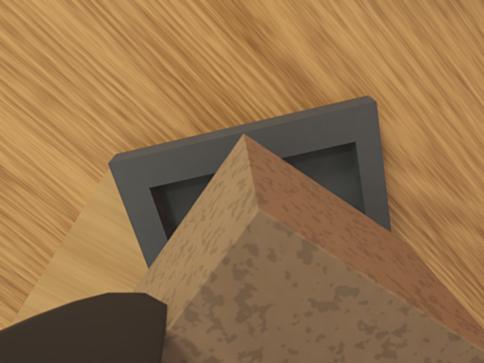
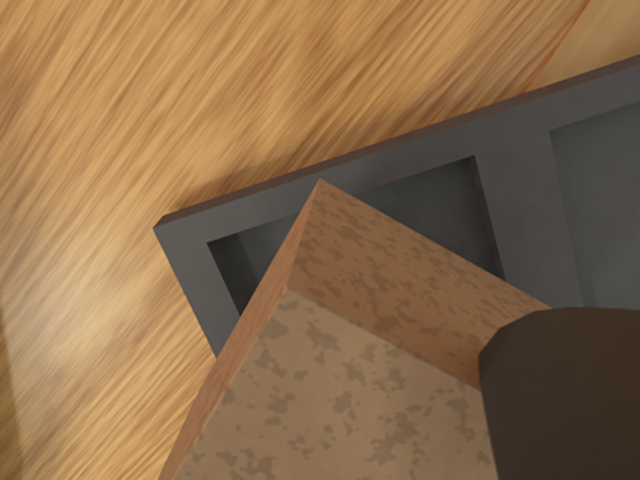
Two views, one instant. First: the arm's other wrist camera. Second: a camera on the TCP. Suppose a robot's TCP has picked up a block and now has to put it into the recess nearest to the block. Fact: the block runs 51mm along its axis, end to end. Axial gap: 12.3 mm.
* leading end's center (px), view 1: (268, 268)
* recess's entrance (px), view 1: (271, 253)
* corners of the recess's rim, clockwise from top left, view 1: (149, 187), (355, 141), (378, 310), (203, 343)
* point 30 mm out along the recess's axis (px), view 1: (280, 316)
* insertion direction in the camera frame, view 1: [-0.01, -0.38, 0.92]
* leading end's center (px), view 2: (371, 353)
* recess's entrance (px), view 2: (377, 317)
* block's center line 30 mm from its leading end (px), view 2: (373, 446)
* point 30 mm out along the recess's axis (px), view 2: (390, 395)
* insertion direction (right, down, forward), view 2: [0.01, -0.37, 0.93]
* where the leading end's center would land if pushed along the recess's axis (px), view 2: (367, 324)
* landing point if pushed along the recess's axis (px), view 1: (266, 246)
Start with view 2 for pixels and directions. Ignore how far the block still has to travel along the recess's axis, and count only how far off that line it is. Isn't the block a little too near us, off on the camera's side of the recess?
No
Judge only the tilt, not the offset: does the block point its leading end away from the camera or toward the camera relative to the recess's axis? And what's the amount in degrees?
away, 2 degrees
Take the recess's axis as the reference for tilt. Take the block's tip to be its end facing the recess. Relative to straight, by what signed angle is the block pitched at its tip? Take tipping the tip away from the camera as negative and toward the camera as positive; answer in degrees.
-2°
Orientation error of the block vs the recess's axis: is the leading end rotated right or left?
right
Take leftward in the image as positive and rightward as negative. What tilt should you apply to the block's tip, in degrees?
3°
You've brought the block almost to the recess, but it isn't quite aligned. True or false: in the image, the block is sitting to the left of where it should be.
True
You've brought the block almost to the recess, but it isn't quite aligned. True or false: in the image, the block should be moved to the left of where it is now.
False
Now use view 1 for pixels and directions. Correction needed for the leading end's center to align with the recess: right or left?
right
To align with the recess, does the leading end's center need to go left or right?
right
